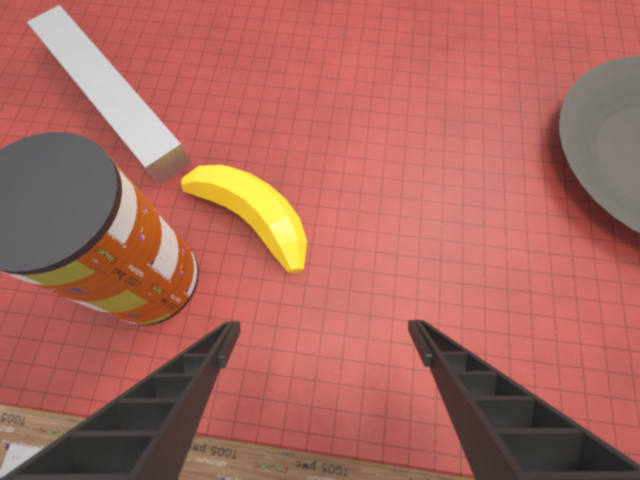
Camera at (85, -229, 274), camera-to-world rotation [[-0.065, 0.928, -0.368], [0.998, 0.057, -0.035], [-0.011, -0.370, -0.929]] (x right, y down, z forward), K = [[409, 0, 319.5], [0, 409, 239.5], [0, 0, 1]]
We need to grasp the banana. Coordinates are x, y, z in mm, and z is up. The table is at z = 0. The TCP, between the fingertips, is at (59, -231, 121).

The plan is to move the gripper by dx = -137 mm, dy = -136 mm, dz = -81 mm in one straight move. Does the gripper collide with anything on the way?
Yes

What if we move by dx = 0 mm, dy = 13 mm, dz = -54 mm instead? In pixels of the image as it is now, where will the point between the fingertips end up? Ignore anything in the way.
(351, 346)

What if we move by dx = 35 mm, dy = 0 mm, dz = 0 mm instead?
(316, 430)
